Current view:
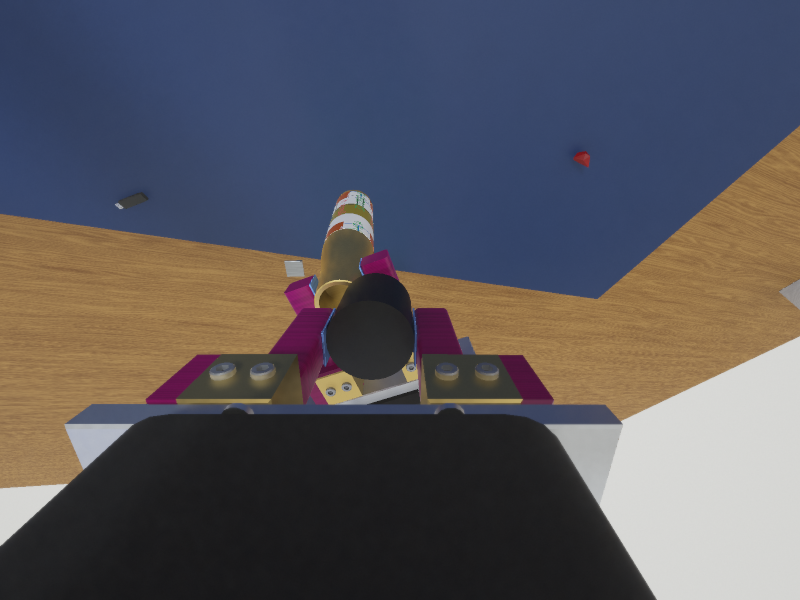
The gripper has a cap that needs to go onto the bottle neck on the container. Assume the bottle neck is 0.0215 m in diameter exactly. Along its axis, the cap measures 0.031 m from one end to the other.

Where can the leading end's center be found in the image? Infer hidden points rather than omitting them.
(376, 305)
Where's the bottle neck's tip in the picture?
(341, 303)
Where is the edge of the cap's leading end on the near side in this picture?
(379, 273)
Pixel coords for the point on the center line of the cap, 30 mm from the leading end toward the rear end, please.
(370, 341)
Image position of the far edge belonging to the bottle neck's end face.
(341, 324)
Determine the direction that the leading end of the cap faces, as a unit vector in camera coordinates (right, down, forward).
[0.00, -0.34, 0.94]
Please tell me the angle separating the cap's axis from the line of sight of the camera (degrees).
21°
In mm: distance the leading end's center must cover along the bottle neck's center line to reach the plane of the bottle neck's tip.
3.2 mm
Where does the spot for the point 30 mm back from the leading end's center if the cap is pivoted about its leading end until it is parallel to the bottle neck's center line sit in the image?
(378, 358)
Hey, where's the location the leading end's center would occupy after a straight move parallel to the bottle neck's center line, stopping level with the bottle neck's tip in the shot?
(376, 301)
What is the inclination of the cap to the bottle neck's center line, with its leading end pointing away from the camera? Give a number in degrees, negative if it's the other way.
12
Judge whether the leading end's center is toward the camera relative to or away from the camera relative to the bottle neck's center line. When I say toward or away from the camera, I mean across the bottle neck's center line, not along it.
toward
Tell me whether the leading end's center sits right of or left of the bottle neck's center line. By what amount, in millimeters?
right, 13.9 mm
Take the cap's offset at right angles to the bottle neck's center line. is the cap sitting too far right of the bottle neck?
yes
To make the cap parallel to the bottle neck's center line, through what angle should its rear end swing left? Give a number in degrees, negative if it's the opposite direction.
-6
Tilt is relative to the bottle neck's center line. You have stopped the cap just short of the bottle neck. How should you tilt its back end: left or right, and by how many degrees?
Right, 6°
